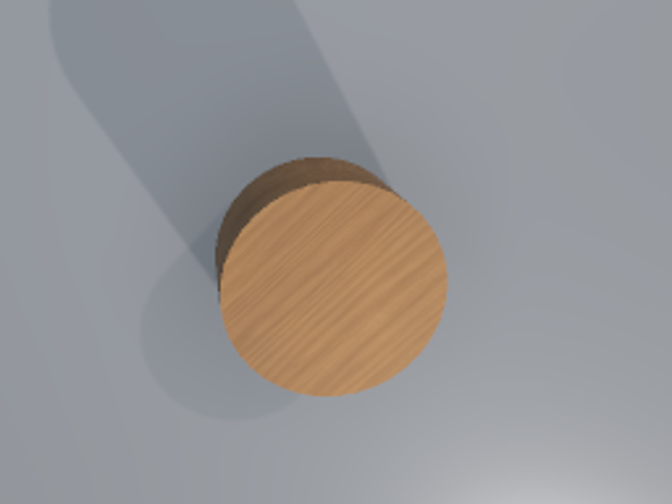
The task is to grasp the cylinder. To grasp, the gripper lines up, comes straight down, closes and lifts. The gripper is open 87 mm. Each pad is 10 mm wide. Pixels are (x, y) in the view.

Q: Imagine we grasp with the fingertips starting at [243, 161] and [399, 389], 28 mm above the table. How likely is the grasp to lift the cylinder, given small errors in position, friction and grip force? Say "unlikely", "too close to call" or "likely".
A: likely
